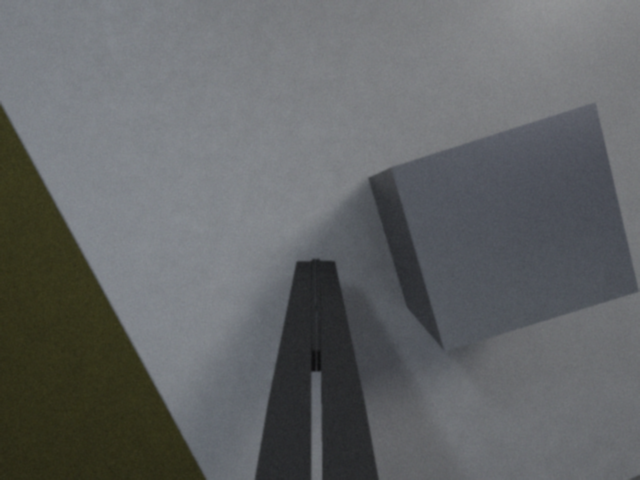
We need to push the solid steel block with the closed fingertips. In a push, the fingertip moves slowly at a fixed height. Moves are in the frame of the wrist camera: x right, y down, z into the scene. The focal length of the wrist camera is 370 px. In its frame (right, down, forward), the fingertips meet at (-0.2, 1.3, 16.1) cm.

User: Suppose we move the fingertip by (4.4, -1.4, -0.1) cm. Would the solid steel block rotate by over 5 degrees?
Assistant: No.
